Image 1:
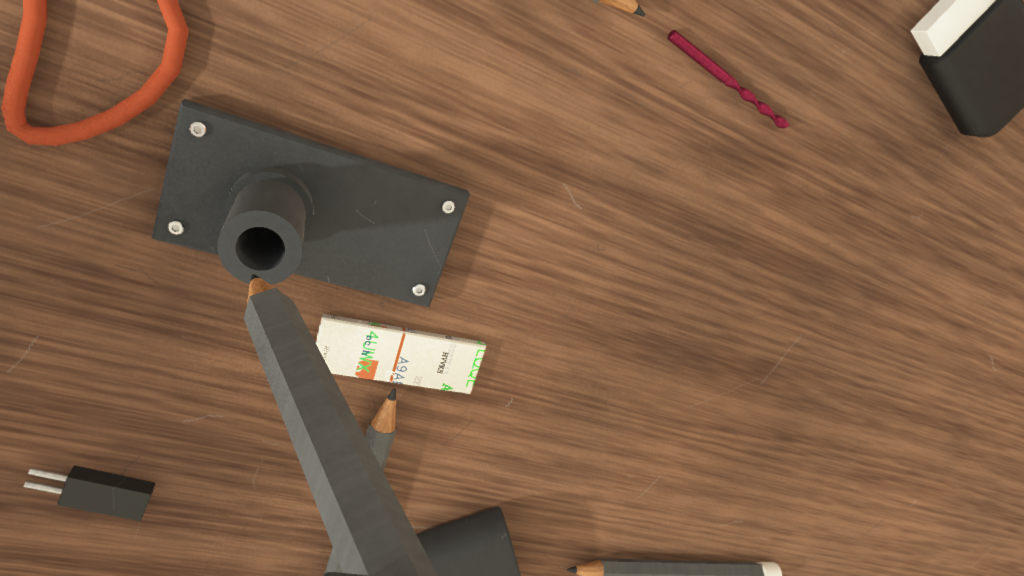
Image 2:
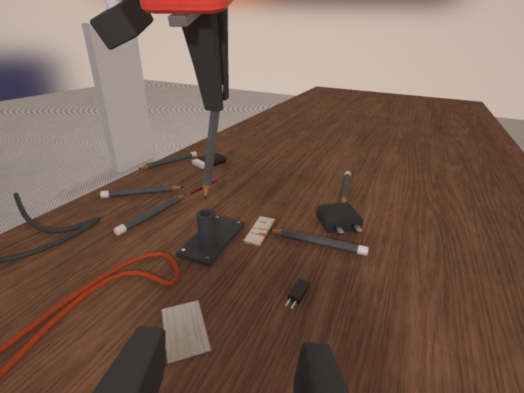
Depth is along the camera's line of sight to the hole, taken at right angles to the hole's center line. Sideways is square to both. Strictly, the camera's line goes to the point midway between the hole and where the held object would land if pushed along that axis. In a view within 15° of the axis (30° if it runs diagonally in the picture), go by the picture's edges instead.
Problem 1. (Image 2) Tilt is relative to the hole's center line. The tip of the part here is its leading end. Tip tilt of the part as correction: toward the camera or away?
As correction, the tip should be tilted 14° away from the camera.
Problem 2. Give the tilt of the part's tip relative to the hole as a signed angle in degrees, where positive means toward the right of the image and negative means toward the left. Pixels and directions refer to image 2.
-10°
